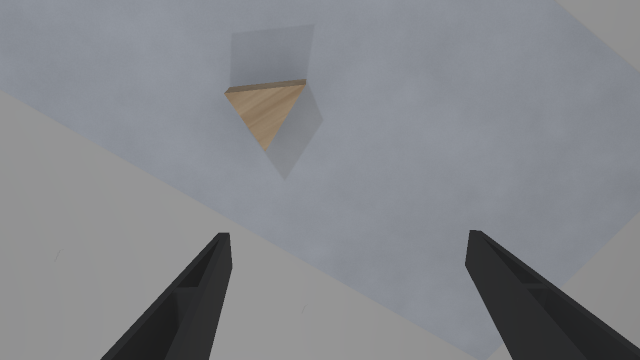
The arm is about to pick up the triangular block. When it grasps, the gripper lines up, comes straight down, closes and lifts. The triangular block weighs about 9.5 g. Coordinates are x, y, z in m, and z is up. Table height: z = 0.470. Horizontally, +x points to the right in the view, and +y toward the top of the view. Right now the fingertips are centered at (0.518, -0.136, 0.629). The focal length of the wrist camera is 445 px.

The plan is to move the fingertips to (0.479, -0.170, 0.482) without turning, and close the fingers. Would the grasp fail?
Yes.

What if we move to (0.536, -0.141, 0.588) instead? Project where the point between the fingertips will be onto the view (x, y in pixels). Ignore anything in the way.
(388, 202)

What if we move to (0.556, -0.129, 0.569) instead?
(433, 154)

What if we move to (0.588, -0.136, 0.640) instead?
(630, 270)

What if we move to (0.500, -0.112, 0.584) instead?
(289, 122)

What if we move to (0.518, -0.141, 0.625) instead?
(348, 257)

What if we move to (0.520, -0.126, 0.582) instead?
(346, 158)

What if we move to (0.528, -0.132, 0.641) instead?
(394, 262)

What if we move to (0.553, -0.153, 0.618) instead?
(458, 278)
